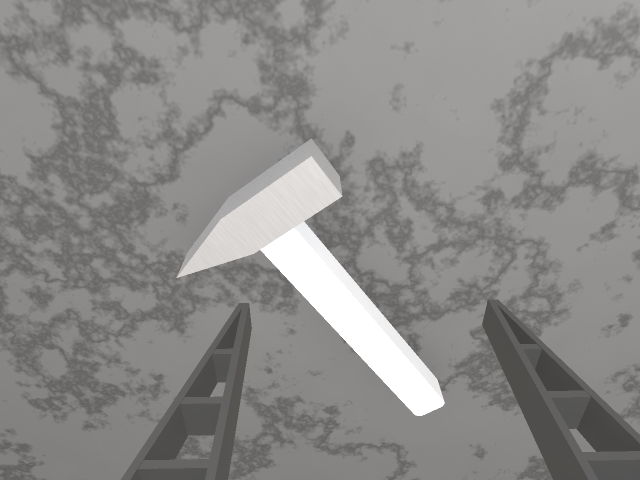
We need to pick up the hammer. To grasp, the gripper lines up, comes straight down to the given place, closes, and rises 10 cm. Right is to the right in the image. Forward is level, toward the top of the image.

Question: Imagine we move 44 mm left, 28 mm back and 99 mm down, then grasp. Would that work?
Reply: Yes

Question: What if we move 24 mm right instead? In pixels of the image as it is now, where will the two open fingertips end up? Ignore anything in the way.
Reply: (332, 314) and (565, 311)

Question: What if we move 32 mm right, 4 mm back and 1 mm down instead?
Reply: (360, 323) and (587, 320)

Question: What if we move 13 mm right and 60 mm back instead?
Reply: (299, 445) and (489, 442)

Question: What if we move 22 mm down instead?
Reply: (258, 271) and (463, 269)
